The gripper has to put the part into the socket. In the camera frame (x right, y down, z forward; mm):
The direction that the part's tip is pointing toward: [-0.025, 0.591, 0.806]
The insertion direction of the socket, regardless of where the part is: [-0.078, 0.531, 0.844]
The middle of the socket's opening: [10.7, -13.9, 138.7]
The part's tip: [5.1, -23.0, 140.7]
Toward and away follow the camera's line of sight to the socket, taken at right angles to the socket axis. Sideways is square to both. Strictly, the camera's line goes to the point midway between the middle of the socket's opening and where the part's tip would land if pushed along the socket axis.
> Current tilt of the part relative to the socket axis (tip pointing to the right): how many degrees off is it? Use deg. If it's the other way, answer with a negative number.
4
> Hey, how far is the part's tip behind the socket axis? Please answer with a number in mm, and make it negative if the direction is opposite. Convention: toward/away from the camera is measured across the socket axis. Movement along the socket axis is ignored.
7.6
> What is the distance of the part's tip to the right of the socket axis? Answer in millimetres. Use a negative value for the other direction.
-7.3
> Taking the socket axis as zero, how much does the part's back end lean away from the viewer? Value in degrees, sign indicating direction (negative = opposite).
4
